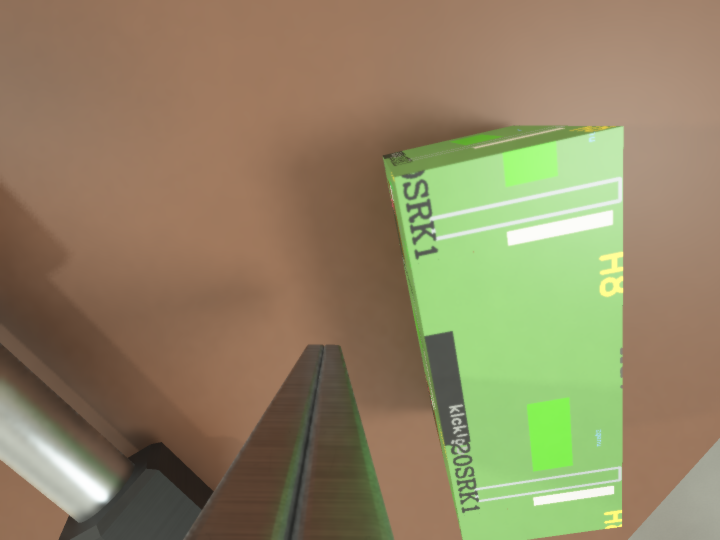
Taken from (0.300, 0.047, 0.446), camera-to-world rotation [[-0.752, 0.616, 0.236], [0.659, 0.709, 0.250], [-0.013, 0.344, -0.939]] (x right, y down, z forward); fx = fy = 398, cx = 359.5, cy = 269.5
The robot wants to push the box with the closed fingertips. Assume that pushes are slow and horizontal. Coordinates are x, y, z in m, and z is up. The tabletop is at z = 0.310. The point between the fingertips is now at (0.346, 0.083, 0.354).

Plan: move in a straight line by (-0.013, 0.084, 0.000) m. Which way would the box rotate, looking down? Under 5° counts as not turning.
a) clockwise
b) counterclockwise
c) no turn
b
